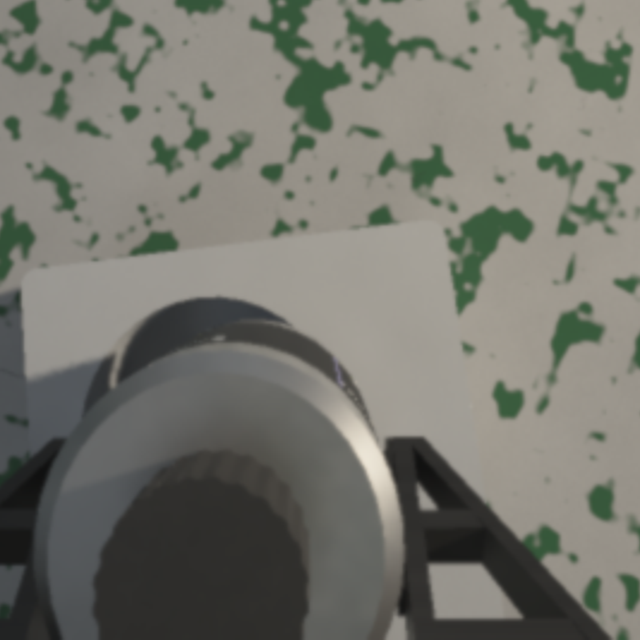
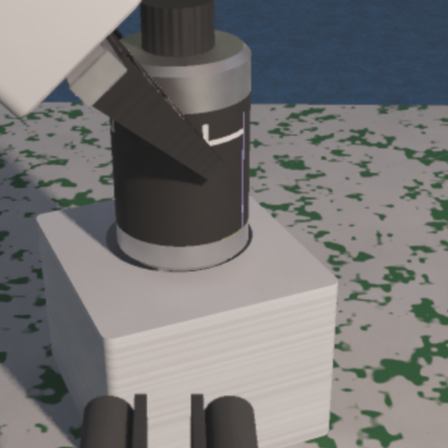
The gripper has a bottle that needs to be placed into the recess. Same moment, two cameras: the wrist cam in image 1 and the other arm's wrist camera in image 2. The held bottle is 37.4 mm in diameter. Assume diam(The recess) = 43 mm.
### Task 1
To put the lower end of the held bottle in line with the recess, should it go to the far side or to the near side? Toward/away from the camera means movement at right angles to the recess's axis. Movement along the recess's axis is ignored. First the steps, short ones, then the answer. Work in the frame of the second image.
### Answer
Leading end at (182, 240), recess at (179, 234)
Gap along the axis ≈ 1.8 mm
Pushed straight in, it lands at (182, 246)
Its miss has a component of 12.1 px to the near side
Scale that way ≈ 1.68 px/mm
Offset = 12.1 / 1.68 = 7.2 mm
Answer: Far side
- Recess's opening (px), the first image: (210, 432)
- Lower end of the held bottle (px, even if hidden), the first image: (254, 439)
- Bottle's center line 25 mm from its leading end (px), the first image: (241, 475)
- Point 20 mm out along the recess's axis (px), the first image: (195, 459)
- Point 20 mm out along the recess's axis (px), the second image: (176, 172)
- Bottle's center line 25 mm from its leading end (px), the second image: (180, 160)
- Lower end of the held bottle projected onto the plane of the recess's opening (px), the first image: (254, 437)
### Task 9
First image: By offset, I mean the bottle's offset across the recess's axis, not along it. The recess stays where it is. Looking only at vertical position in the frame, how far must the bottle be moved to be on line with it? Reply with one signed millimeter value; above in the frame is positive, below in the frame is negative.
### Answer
+0.7 mm
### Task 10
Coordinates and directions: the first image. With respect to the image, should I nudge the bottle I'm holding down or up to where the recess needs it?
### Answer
up
